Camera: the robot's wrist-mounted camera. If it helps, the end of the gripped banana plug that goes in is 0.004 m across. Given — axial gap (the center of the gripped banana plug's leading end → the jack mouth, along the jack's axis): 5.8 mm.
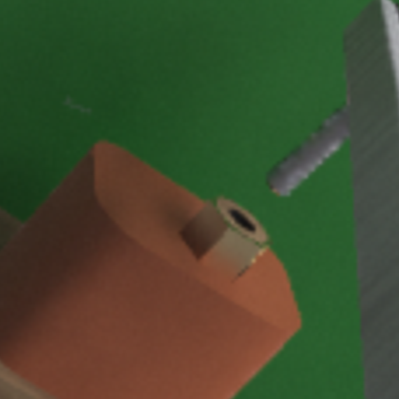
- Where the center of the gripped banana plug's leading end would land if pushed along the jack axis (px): (245, 217)
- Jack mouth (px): (241, 220)
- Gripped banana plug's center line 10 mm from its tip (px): (327, 138)
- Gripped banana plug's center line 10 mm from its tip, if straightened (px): (321, 133)
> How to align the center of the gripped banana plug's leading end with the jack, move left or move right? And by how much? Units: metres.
0.000 m
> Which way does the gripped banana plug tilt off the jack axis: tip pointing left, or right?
Left
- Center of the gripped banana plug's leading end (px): (272, 187)
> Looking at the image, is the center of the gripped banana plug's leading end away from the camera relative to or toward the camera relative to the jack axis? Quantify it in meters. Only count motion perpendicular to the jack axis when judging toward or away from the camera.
Away, 0.002 m
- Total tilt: 6.1°
